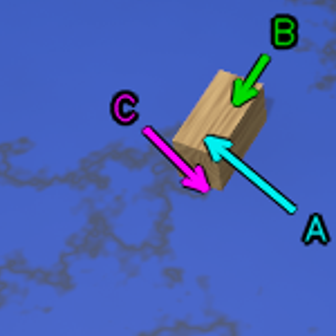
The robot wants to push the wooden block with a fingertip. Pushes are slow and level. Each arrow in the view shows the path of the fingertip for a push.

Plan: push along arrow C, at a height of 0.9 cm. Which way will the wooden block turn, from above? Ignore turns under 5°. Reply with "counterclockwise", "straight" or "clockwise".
counterclockwise
